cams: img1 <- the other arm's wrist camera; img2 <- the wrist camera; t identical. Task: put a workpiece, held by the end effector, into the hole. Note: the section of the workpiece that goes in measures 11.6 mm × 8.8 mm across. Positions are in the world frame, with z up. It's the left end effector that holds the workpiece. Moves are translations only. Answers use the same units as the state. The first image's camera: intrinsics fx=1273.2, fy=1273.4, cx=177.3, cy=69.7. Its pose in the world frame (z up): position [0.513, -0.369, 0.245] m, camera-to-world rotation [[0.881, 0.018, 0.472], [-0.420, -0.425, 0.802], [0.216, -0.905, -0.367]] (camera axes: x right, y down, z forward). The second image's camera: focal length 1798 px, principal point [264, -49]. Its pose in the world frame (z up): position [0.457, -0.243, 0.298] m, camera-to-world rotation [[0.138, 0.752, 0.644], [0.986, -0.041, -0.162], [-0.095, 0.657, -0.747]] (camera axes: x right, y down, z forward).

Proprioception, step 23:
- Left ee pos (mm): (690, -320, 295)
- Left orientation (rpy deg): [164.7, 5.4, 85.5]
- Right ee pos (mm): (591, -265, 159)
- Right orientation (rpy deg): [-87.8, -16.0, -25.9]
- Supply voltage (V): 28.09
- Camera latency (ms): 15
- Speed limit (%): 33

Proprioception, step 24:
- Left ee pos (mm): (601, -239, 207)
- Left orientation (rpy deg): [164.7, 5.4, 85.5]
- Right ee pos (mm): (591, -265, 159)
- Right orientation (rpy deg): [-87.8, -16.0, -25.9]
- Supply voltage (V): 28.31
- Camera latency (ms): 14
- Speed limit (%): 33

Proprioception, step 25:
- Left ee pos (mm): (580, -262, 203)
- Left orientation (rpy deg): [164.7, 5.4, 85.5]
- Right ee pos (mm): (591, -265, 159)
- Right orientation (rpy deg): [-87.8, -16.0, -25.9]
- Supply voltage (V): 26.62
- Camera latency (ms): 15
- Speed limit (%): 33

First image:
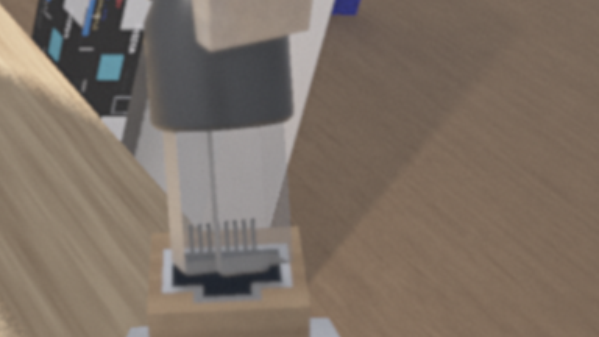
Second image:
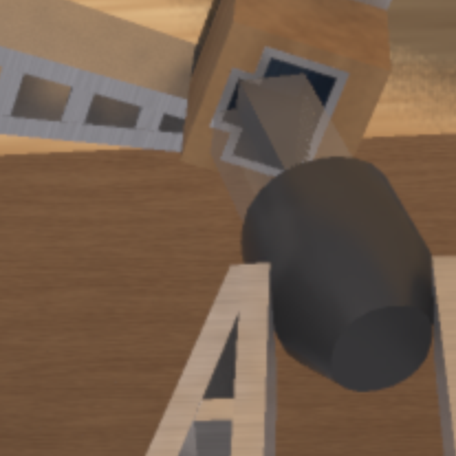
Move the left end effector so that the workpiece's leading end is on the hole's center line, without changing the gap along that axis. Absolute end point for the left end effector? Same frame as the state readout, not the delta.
(580, -260, 203)
